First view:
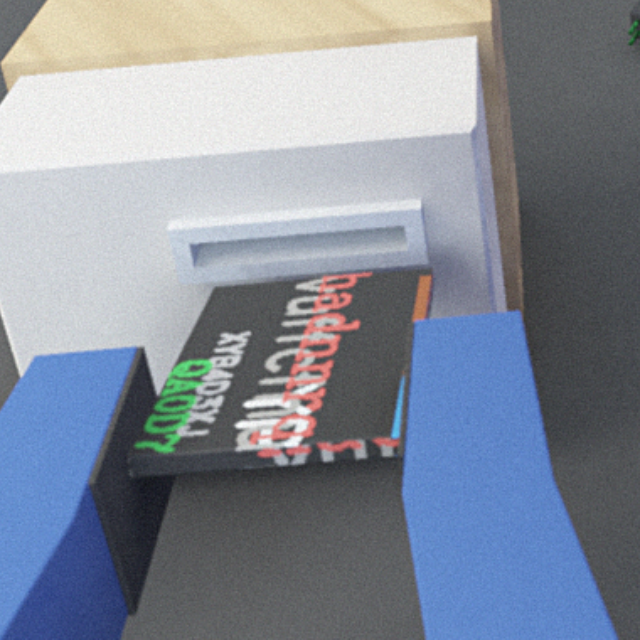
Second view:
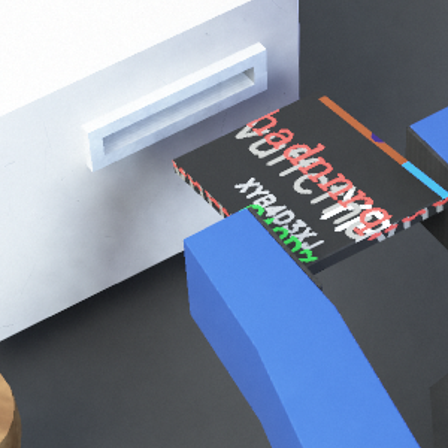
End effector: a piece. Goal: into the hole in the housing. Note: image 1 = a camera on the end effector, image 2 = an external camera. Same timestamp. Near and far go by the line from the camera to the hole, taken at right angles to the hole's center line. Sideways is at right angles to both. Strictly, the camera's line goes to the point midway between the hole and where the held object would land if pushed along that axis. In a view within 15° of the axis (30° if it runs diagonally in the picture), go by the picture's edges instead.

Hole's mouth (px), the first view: (298,247)
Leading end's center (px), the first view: (324,285)
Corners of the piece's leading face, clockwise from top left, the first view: (214,285), (432,267), (434,284), (217,303)
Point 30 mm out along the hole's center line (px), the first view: (258,430)
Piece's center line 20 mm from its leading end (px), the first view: (292,382)
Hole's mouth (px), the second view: (179,110)
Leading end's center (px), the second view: (246,130)
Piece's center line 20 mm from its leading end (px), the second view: (323,196)
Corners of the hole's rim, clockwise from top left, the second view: (102,137), (253,66), (254,84), (104,155)
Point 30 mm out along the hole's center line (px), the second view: (295,237)
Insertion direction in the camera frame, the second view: [-0.49, -0.64, 0.59]
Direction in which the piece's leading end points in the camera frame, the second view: [-0.45, -0.52, 0.73]
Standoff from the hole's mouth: 10.7 mm
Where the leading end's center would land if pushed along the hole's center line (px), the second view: (206,87)
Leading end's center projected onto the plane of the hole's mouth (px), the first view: (334,228)
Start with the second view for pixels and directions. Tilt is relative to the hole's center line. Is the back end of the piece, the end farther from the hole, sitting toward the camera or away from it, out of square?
Toward the camera
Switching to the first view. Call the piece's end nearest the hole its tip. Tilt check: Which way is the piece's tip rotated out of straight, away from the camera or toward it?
The tip is rotated 10° away from the camera.
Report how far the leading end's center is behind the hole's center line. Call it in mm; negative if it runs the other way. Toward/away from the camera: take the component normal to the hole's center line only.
-3.4
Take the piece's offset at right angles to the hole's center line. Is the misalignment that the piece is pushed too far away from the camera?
No
